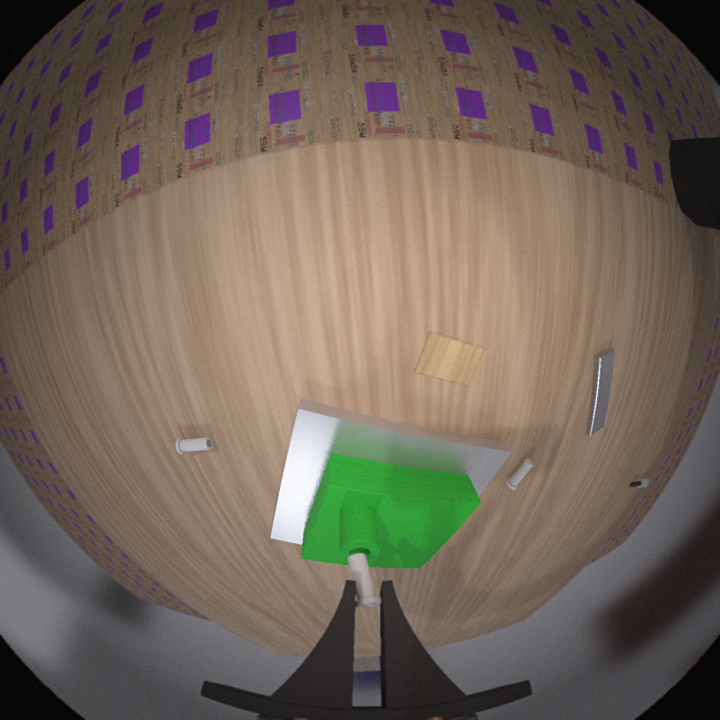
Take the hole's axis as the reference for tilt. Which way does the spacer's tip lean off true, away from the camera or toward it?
Toward
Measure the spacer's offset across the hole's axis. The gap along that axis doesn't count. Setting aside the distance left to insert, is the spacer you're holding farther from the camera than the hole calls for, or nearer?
Nearer
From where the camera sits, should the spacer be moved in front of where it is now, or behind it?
behind
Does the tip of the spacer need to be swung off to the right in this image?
Yes.
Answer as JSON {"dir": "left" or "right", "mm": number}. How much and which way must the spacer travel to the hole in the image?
{"dir": "right", "mm": 1.3}
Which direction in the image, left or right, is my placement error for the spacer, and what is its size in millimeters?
Left, 1.3 mm
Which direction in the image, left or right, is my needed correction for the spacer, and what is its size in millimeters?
Right, 1.3 mm
